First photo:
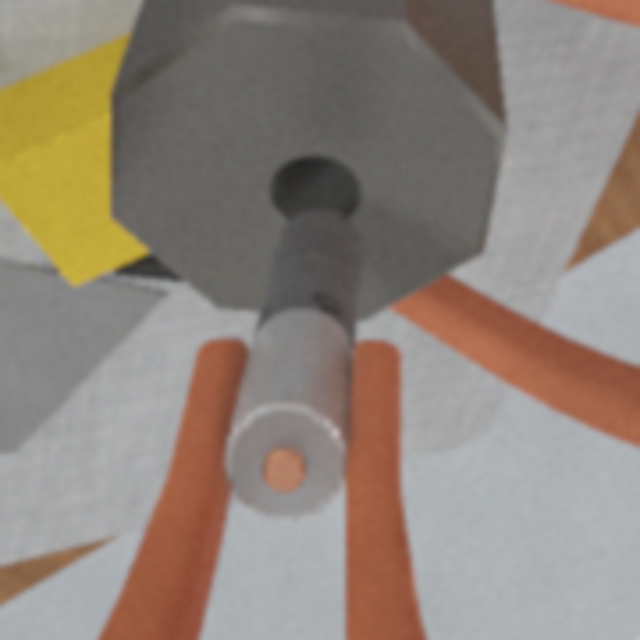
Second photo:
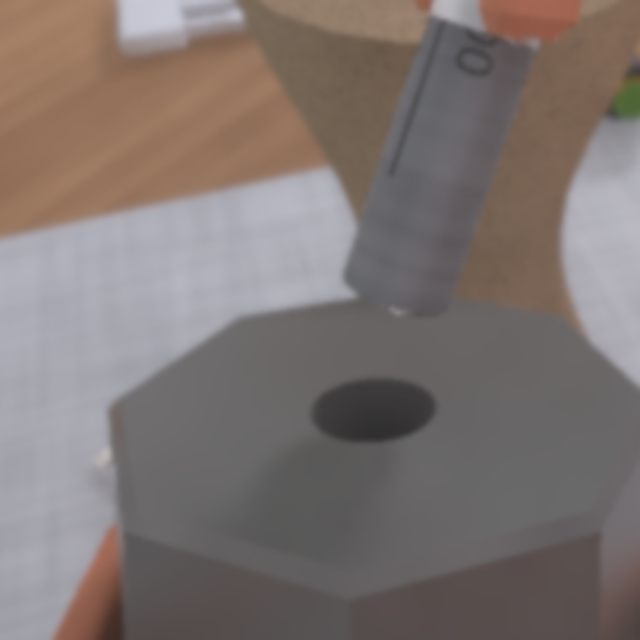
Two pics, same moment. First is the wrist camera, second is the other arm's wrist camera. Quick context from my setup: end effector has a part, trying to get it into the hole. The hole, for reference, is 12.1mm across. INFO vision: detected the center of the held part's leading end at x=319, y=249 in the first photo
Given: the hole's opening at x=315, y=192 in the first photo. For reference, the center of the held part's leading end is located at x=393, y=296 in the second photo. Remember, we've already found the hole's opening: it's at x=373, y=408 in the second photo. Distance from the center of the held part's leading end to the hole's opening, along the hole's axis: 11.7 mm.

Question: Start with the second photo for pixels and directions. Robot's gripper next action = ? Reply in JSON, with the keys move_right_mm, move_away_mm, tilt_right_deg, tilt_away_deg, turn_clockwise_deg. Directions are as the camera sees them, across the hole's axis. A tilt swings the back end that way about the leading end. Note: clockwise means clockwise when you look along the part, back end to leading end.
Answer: {"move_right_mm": -2.1, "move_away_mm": 0.6, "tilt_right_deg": -20, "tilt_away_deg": -8, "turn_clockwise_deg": 0}
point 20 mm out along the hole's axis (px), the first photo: x=303, y=313
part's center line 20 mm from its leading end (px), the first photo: x=306, y=329
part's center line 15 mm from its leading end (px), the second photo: x=444, y=145
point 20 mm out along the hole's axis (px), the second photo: x=369, y=211
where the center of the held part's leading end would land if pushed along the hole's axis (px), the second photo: x=395, y=410
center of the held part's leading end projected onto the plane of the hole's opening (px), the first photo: x=325, y=182
